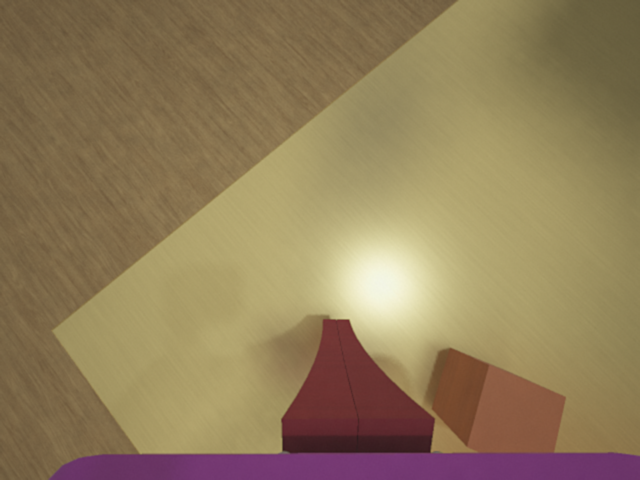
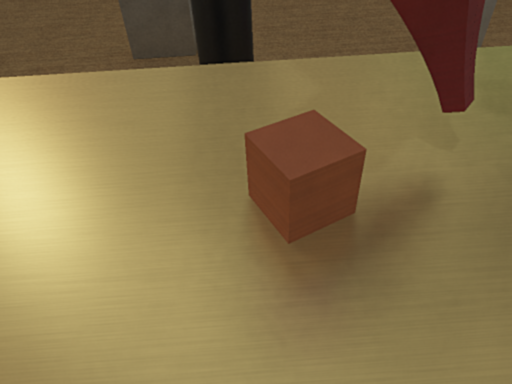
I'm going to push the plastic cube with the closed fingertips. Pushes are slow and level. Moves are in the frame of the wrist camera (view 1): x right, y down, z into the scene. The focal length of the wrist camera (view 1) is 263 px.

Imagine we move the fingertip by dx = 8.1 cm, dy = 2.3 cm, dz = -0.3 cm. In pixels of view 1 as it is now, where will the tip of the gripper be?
[495, 374]

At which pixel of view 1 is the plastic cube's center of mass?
[490, 403]

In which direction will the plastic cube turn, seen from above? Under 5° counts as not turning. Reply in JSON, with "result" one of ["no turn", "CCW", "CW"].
{"result": "CW"}
